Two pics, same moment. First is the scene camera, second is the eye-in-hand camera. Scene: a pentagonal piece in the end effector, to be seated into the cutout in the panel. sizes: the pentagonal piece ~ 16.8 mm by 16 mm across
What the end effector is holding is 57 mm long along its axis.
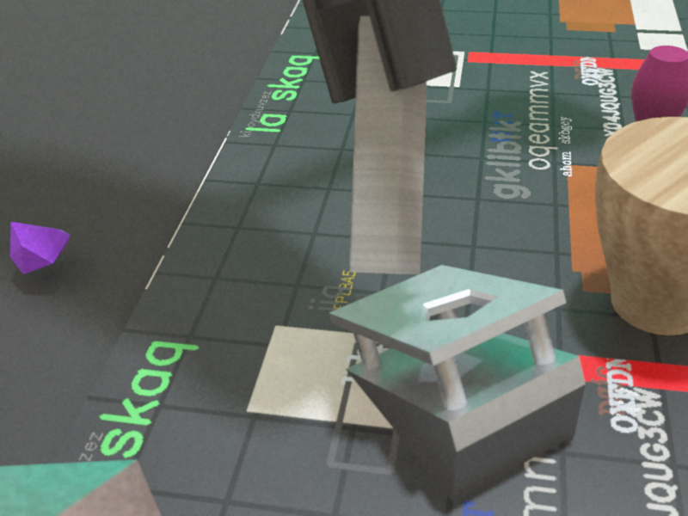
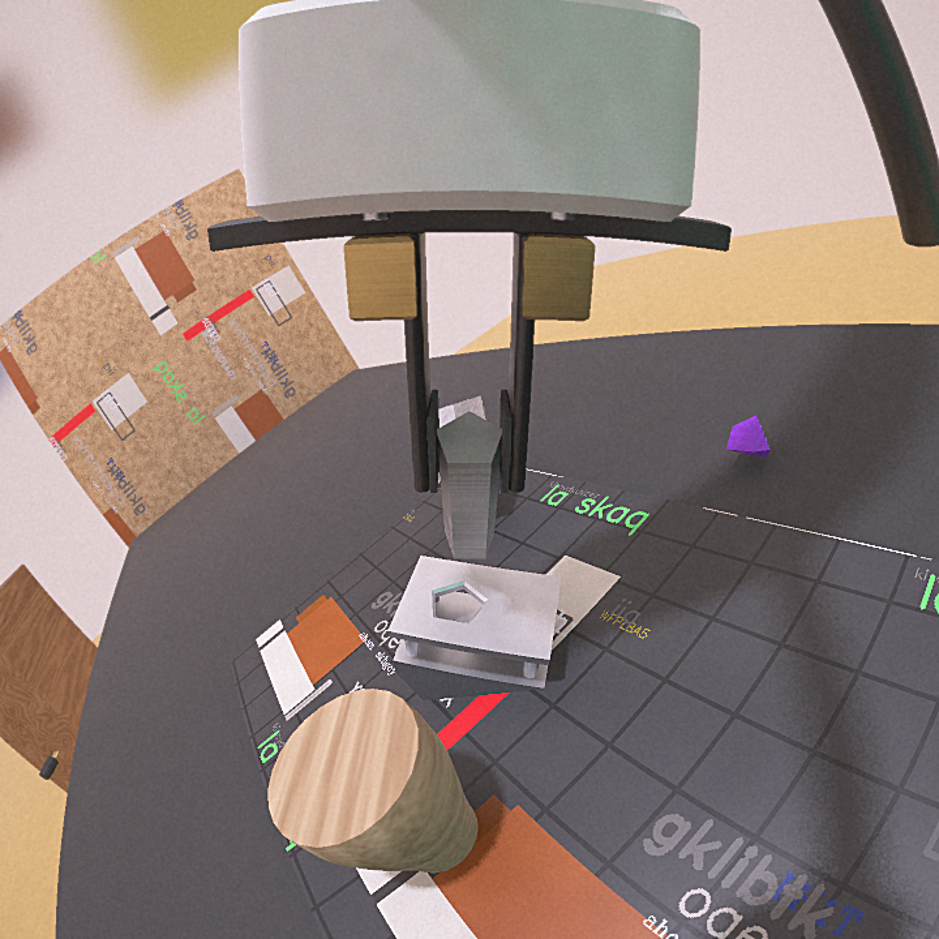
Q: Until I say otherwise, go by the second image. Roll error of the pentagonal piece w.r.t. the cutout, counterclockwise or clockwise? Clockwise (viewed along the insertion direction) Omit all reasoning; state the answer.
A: counterclockwise

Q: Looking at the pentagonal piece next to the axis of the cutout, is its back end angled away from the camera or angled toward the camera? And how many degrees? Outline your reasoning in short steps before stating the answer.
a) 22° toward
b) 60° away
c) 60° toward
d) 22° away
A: If it were straight, the pentagonal piece would be seen about 48° from end-on
It's seen about 26° from end-on
Its back end leans 48 - 26 = 22° toward the camera, so its leading end points away from the camera
Answer: a

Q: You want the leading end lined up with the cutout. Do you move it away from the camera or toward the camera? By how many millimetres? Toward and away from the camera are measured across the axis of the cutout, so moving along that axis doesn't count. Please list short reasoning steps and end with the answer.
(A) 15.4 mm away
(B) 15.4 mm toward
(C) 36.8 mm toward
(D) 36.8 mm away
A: The second image: leading end at (469, 539), cutout at (457, 602)
The first image: leading end at (381, 272), cutout at (455, 305)
Let g be the gap along the axis, d the offset away from the second image's camera, and s the offset to the right in the second image
s ≈ 4.5 mm
In the second image it looks 21.1 mm out along the axis: 0.66 g + 0.75 d - 0.01 s = 21.1
In the first image it looks 11.4 mm out along the axis: 0.95 g - 0.22 d + 0.23 s = 11.4
Solving: g = 14.5 mm, d = 15.4 mm
Answer: B

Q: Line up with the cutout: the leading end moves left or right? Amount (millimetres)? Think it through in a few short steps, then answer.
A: Leading end at (469, 539), cutout at (457, 602)
Gap along the axis ≈ 14.5 mm
Pushed straight in, it lands at (469, 569)
Its miss has a component of 12.9 px right
Scale that way ≈ 2.89 px/mm
Offset = 12.9 / 2.89 = 4.5 mm
Answer: left, 4.5 mm

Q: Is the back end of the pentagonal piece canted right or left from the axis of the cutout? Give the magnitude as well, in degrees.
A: 0°

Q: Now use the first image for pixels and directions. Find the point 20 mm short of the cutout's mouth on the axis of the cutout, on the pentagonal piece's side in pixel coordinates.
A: (434, 226)

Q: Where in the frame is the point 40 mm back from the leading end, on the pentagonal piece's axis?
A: (387, 97)

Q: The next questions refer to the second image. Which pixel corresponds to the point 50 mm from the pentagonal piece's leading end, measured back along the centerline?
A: (469, 454)

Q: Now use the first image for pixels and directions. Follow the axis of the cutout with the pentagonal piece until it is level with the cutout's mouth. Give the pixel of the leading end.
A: (397, 330)
